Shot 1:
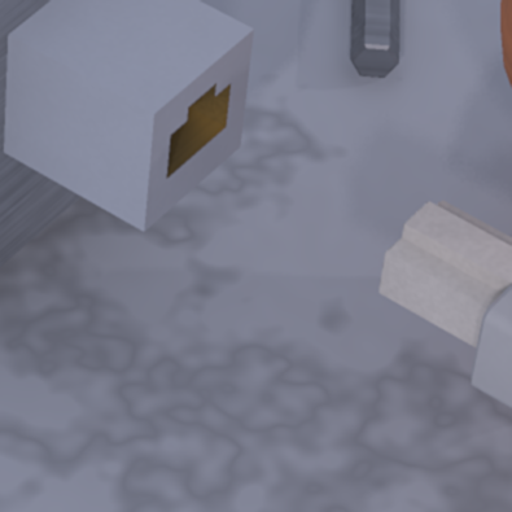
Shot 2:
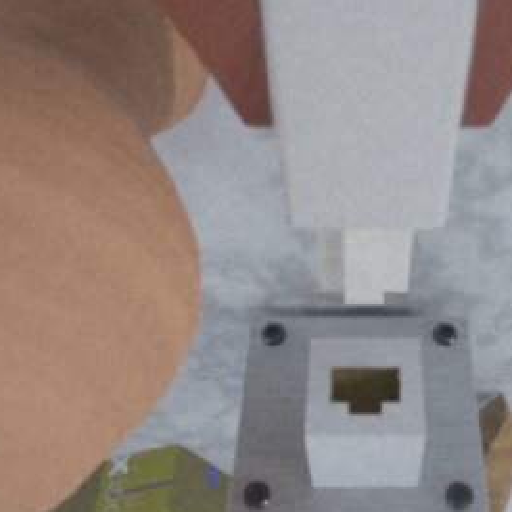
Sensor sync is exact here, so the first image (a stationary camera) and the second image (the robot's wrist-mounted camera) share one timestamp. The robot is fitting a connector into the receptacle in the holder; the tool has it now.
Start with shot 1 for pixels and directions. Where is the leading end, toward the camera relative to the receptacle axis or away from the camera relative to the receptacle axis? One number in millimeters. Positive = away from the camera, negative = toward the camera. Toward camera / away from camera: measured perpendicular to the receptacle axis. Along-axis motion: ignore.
0.0
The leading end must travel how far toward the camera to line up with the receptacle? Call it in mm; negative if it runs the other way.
0.0
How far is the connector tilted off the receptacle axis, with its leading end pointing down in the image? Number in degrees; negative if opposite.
-1
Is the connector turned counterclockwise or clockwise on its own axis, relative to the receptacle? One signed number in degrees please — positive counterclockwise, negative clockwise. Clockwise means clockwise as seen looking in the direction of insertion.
0
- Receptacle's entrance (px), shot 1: [198, 131]
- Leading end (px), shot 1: [409, 245]
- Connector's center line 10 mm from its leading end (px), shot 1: [481, 285]
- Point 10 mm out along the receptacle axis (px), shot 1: [266, 167]
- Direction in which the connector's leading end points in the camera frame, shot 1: [-0.75, -0.48, 0.46]
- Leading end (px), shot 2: [364, 273]
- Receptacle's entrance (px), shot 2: [365, 384]
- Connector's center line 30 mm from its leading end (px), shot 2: [367, 87]
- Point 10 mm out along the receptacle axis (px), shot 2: [364, 353]
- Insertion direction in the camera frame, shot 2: [0.00, 0.61, 0.79]
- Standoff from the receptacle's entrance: 30.5 mm
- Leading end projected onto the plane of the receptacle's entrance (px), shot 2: [365, 384]
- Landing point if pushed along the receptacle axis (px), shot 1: [198, 131]
